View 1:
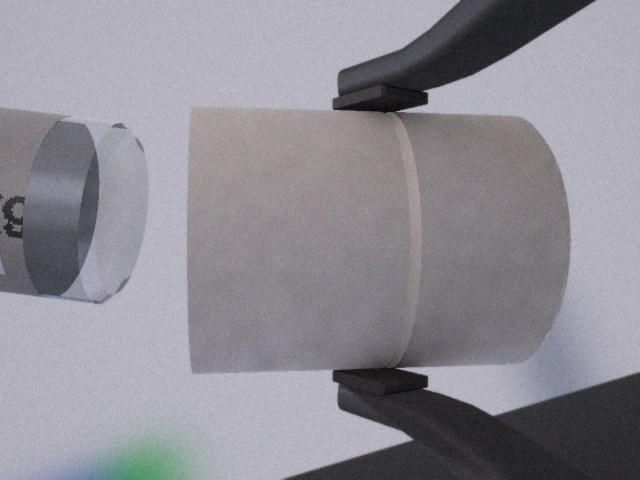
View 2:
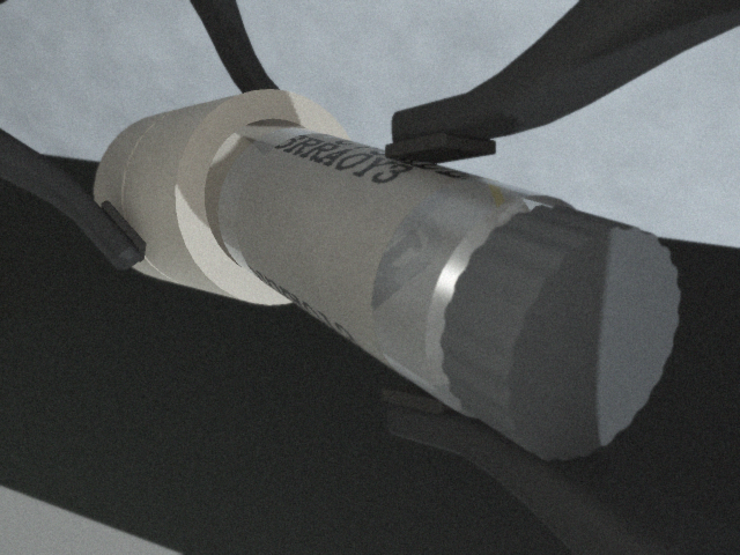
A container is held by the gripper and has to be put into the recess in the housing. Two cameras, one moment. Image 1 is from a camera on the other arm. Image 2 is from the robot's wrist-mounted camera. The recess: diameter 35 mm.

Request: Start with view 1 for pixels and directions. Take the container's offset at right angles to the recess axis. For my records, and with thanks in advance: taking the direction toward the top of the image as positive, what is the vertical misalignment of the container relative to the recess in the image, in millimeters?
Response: +4.3 mm
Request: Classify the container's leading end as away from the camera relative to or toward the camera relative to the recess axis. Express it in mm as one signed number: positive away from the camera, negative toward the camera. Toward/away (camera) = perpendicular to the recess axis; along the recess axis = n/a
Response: -1.4
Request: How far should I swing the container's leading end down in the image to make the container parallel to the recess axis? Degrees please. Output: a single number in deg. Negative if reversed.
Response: -7
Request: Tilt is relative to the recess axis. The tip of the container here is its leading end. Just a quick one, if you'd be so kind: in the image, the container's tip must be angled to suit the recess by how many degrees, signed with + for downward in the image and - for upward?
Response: -7°
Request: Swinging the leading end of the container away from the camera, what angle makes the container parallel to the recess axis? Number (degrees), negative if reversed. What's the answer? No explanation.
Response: 9
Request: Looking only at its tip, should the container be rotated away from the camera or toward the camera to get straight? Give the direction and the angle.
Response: Away from the camera, 9°
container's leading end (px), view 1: [125, 215]
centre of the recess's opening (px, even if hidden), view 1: [193, 240]
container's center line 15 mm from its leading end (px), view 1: [41, 204]
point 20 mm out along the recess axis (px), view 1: [78, 240]
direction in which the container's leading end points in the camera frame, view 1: [0.99, 0.13, -0.01]
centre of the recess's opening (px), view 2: [278, 198]
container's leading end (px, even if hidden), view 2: [287, 204]
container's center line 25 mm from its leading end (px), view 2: [351, 233]
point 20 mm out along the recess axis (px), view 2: [326, 199]
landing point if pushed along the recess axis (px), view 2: [260, 204]
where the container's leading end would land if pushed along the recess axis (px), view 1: [193, 215]
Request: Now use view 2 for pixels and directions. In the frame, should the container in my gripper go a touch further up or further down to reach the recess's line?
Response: up
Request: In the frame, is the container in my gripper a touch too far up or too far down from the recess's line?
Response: down
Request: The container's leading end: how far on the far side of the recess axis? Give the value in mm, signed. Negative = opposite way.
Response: -4.4
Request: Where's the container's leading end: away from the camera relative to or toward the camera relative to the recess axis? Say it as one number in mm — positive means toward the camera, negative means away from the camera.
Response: 4.4
